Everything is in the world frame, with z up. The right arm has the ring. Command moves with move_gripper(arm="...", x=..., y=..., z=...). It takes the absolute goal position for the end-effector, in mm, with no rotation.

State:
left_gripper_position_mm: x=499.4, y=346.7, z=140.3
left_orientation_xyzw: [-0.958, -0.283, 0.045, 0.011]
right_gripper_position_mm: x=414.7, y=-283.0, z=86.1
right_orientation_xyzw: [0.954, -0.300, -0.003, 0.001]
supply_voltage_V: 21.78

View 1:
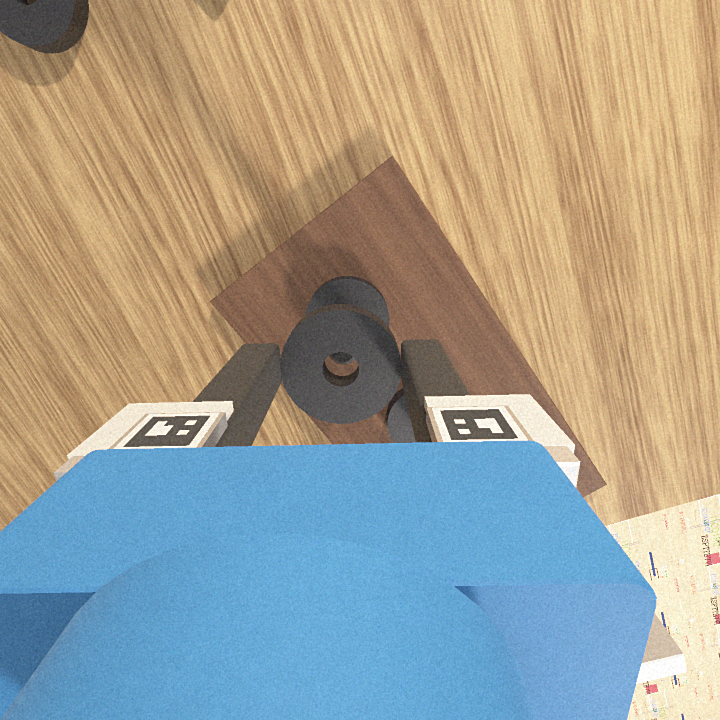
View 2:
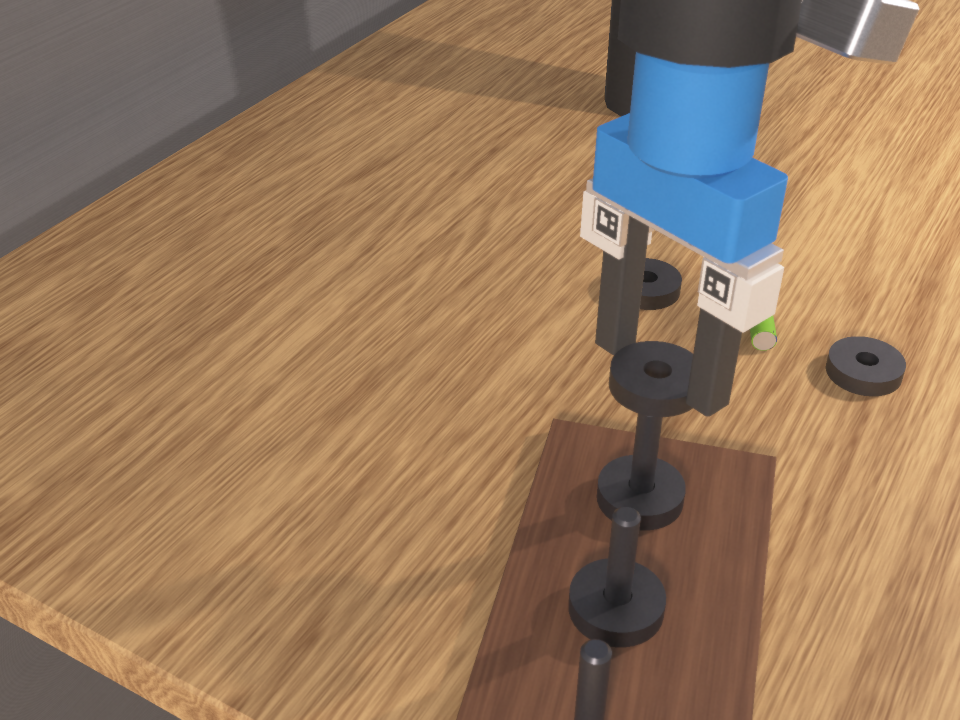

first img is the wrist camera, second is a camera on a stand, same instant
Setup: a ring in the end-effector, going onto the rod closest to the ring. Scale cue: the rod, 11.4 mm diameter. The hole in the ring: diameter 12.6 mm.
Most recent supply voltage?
21.78 V
